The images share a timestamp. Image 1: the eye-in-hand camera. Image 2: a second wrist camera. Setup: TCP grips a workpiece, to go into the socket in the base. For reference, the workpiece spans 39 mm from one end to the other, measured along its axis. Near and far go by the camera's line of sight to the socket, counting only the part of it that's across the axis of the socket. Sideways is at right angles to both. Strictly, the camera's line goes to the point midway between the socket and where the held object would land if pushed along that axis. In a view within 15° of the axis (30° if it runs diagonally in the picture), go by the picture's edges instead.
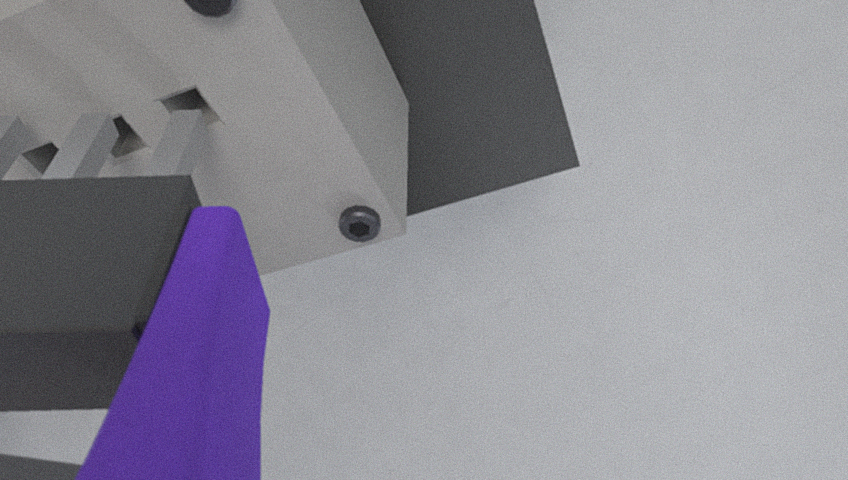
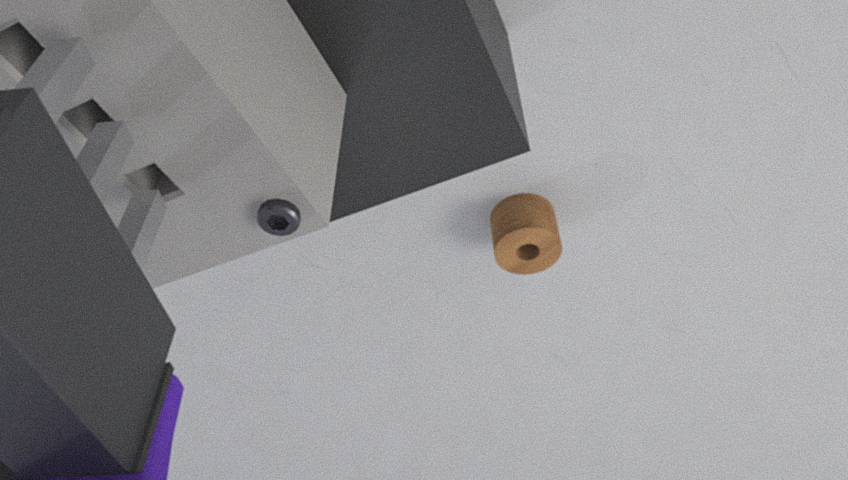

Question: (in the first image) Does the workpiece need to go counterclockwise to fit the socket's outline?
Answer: Yes

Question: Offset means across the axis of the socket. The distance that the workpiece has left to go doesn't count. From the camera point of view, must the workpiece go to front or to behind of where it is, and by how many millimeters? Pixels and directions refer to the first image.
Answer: To behind, 3.4 mm

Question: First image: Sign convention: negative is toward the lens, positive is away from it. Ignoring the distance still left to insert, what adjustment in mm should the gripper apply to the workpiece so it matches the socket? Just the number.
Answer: 3.4

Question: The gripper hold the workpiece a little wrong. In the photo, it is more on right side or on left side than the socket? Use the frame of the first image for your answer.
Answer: Left side

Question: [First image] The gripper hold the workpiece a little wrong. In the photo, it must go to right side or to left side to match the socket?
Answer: Right side

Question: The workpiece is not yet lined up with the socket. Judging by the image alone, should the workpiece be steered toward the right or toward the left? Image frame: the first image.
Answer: Toward the right
